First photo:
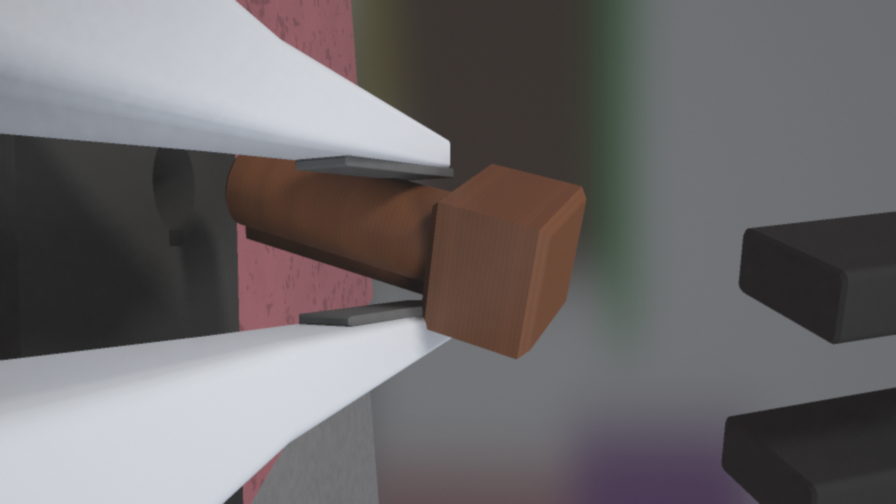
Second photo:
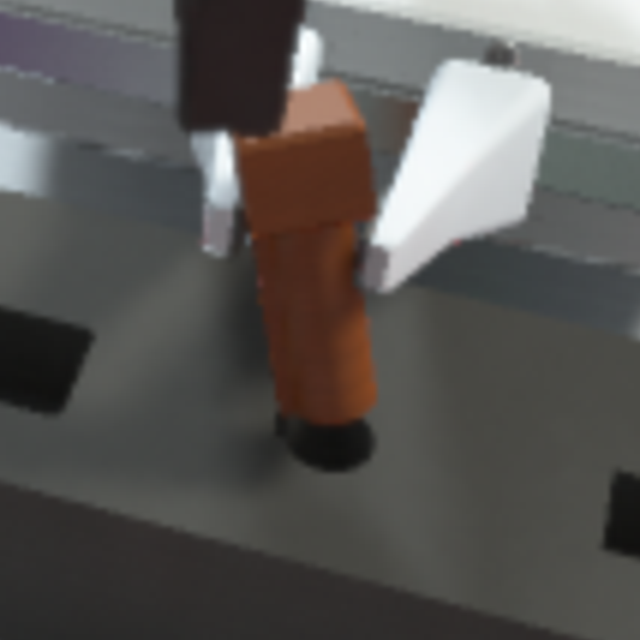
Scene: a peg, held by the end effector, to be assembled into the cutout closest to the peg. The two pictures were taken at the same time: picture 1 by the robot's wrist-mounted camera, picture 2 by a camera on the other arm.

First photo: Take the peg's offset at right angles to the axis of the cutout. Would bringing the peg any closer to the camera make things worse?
No
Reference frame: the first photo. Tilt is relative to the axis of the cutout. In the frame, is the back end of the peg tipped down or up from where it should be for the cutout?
down
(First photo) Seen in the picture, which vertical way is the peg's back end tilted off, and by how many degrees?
Down, 15°
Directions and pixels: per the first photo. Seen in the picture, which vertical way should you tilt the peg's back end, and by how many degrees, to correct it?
Up, 15°
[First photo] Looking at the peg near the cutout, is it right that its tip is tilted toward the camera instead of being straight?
No
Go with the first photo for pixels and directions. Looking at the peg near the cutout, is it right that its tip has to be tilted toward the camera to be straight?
Yes
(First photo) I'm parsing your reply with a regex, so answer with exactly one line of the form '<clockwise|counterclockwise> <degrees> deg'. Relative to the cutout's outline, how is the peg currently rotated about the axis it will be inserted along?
counterclockwise 22 deg
